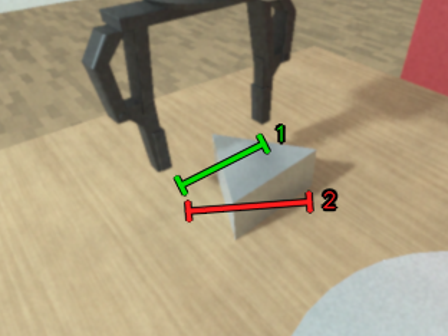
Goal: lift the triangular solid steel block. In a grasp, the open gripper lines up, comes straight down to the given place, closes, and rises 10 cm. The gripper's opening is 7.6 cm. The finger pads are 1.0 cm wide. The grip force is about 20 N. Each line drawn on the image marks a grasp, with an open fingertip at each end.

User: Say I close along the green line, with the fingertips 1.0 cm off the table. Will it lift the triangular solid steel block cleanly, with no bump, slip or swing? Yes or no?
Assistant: No
